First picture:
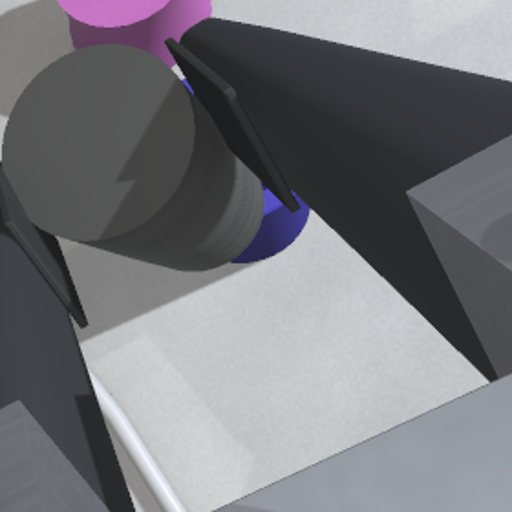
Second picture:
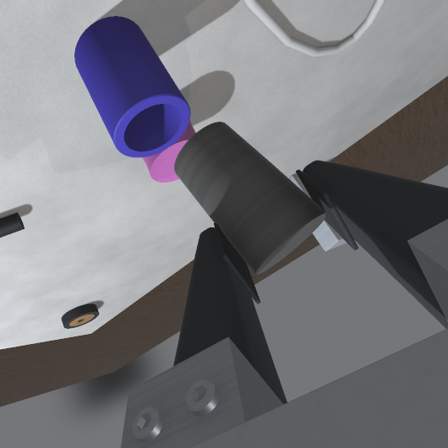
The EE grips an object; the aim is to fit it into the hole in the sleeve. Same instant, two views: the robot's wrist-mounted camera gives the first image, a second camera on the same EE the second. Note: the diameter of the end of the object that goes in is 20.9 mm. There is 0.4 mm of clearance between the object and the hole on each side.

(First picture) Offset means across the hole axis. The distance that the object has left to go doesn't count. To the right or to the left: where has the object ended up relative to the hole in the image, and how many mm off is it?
To the left, 4.2 mm
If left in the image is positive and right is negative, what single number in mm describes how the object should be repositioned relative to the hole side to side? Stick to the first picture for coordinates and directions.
-4.2 mm
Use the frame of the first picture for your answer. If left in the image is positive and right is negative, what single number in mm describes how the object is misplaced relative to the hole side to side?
+4.2 mm
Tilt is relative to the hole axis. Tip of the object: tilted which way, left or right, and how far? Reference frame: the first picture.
11.4° to the right
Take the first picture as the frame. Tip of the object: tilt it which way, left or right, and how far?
11.4° to the left
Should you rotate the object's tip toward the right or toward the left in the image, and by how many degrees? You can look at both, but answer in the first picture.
Toward the left, 11.4°
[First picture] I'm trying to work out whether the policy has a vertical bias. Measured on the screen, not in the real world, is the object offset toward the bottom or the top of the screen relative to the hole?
Bottom
